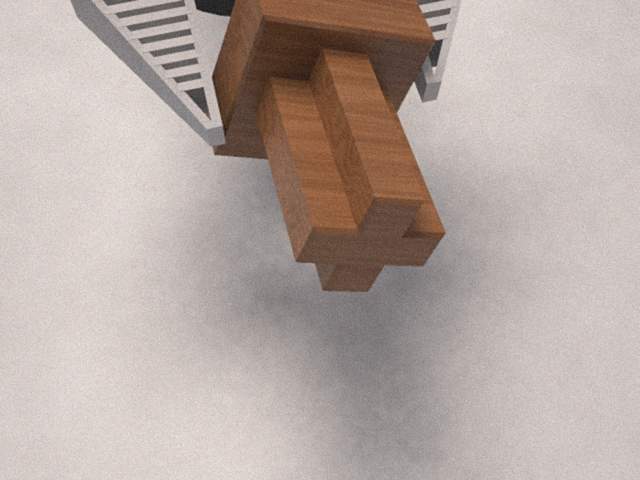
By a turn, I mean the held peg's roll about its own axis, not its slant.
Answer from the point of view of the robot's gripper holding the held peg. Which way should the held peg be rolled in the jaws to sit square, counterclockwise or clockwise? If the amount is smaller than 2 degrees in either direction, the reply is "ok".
Clockwise
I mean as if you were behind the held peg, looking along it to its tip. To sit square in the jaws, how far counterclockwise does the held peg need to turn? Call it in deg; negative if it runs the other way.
-23
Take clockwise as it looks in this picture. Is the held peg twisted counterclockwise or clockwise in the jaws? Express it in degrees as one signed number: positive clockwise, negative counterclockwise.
23
